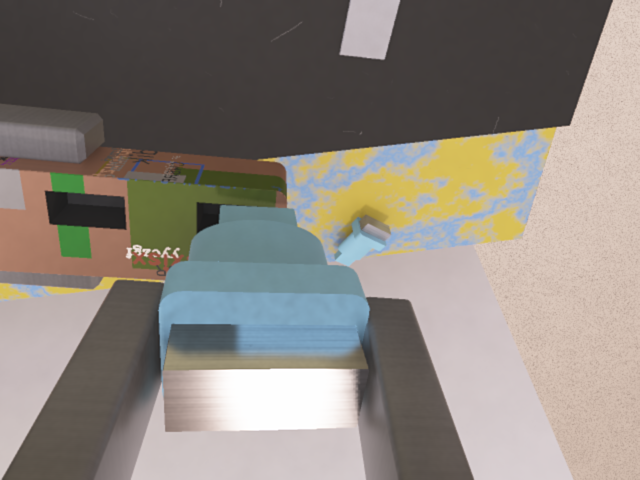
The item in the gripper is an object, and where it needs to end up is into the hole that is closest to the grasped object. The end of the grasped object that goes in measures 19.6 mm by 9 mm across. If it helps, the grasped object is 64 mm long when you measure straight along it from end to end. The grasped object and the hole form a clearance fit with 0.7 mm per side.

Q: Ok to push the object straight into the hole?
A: No. Swing the object's back end 4 deg left, pivoting on its leading end. Move the object 6.3 mm left and 4.8 mm to the far side. Then guide it straight in.
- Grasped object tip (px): [256, 220]
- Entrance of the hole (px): [233, 221]
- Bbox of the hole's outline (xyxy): [196, 202, 271, 239]
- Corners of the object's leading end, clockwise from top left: [222, 205], [292, 208], [289, 235], [221, 233]
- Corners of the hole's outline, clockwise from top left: [196, 202], [271, 207], [269, 239], [196, 234]
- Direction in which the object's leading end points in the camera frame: [-0.13, -0.49, 0.86]
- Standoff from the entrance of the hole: 7.4 mm
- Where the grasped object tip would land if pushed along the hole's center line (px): [257, 209]
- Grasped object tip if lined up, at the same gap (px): [231, 233]
